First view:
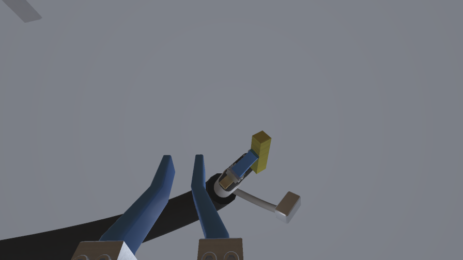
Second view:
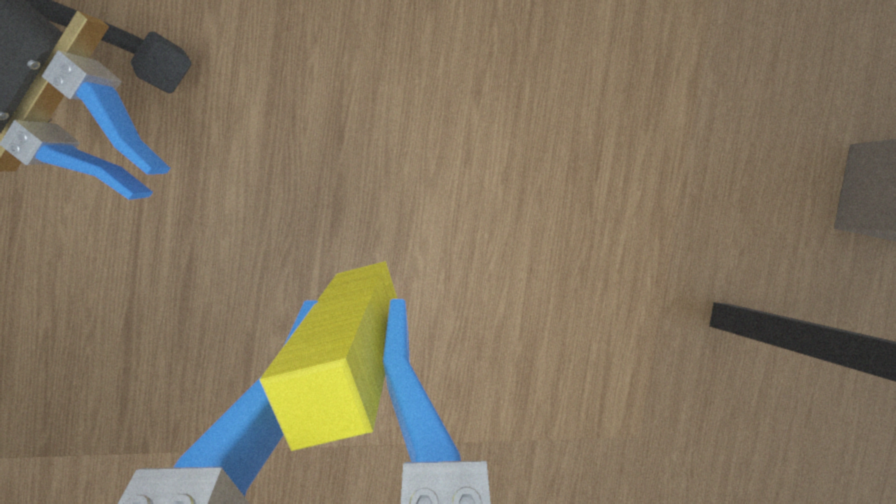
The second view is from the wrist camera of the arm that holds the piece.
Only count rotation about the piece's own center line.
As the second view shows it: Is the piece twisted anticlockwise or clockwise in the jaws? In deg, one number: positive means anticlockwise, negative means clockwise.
14

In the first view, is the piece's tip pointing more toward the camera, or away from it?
Toward
